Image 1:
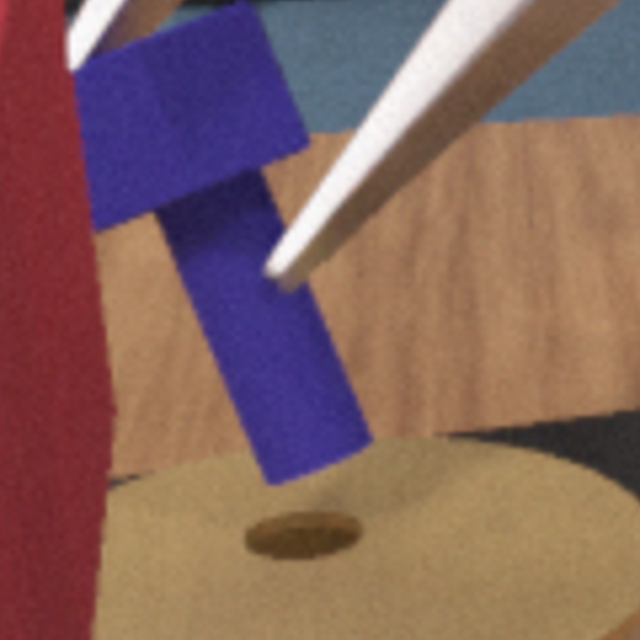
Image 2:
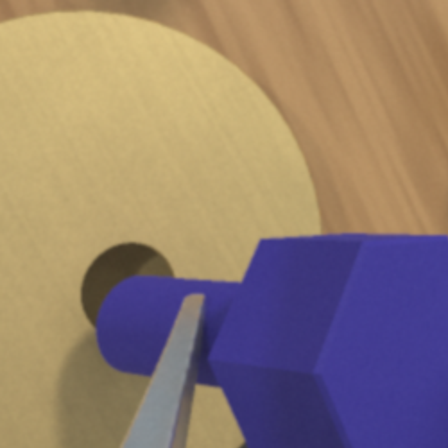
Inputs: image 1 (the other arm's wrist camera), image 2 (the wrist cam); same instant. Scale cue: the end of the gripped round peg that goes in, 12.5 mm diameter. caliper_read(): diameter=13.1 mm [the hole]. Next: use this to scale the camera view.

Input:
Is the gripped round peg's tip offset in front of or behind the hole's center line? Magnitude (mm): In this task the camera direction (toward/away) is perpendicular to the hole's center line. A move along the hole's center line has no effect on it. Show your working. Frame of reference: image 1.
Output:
Image 1: tip at [320, 462], hole at [304, 534]
Image 2: tip at [137, 323], hole at [129, 290]
Let g be the gap along the axis, d the offset away from image 1's camera, and s the offset to the right in image 1
s ≈ 2.4 mm
In image 1 it looks 7.5 mm out along the axis: 0.92 g + 0.39 d = 7.5
In image 2 it looks 4.3 mm across the axis (down is positive): 0.8 d + 0.6 s = 4.3
Solving: g = 6.6 mm, d = 3.6 mm
Answer: behind, 3.6 mm
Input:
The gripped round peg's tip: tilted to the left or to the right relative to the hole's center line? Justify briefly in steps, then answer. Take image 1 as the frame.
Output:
Tip at [320, 462]
30 mm back along its center line: [212, 203]
If it were straight, that would be at [297, 194]
The difference has a component of 85.9 px to the left
At about 9.58 px/mm, that's 85.9 / 9.58 = 9.0 mm
Its back end leans asin(9.0 / 30) = 17° that way, so its tip points to the right
Answer: right
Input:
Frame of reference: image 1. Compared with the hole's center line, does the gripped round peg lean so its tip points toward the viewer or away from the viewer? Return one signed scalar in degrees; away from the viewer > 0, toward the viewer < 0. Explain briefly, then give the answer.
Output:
If it were straight, the gripped round peg would be seen about 68° from end-on
It's seen about 84° from end-on
Its back end leans 84 - 68 = 16° away from the viewer, so its tip points toward the viewer
Answer: -16
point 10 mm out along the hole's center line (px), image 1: [296, 447]
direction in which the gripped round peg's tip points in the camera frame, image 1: [0.37, 0.92, 0.07]
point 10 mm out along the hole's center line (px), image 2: [145, 290]
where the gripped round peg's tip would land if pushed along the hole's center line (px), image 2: [126, 322]
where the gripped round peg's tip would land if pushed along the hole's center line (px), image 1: [325, 519]
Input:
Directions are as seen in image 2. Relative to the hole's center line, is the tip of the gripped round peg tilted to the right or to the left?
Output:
left
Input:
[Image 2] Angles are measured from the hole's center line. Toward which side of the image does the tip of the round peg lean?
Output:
Left
